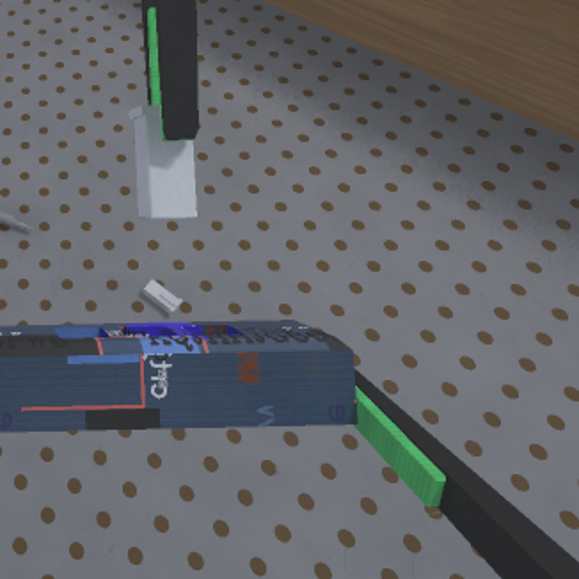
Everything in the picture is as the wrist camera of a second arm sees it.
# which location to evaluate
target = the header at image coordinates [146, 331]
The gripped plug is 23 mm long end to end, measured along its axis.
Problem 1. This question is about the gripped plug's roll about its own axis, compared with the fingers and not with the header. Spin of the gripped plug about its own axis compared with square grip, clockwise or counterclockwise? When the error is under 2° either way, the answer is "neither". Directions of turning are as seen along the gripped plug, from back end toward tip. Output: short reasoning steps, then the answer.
Across its tip, its midline runs from x=143, y=218 to x=190, y=217
Square in the fingers, that would run from x=142, y=218 to x=192, y=217
So it's rolled about 12° counterclockwise
Answer: counterclockwise
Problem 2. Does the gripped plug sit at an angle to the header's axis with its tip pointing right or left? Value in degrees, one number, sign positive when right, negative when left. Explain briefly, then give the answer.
Tip at x=167, y=217
10 mm back along its center line: x=164, y=169
If it were straight, that would be at x=164, y=169
The difference has a component of 0.2 px left
At about 5.11 px/mm, that's 0.2 / 5.11 = 0.0 mm
Its back end leans asin(0.0 / 10) = 0° that way
Answer: 0
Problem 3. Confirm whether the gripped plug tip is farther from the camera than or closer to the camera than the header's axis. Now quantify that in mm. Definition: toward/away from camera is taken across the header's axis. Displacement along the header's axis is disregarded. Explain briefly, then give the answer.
Tip at x=167, y=217, header at x=146, y=331
Gap along the axis ≈ 23.6 mm
Pushed straight in, it lands at x=172, y=335
Its miss has a component of 2.6 px closer to the camera
Scale that way ≈ 1.21 px/mm
Offset = 2.6 / 1.21 = 2.1 mm
Answer: closer, 2.1 mm
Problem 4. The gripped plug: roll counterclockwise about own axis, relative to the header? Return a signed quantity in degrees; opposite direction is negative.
1
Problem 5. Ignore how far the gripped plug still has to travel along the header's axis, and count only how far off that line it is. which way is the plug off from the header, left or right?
right
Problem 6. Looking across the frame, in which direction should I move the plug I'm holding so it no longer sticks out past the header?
To the left.
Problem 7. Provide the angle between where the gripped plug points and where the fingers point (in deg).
1°
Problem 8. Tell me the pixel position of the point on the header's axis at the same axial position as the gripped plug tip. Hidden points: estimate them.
x=141, y=217
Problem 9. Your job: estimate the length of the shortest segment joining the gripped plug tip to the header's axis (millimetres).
5.4 mm
